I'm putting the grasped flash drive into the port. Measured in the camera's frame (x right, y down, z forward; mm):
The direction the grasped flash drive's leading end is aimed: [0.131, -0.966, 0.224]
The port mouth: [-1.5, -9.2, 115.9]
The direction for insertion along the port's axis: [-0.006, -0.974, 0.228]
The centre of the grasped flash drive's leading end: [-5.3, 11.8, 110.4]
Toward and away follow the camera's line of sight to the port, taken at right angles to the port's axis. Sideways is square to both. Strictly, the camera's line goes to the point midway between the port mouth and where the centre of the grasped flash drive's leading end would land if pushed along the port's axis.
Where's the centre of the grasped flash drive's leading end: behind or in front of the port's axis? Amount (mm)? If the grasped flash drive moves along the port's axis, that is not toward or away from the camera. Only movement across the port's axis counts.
In front, 0.4 mm

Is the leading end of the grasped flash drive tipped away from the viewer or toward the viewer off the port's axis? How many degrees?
0°

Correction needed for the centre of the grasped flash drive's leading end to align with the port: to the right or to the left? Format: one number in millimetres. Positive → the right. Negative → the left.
3.9

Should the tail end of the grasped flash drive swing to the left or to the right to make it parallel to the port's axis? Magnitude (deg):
Right, 8°
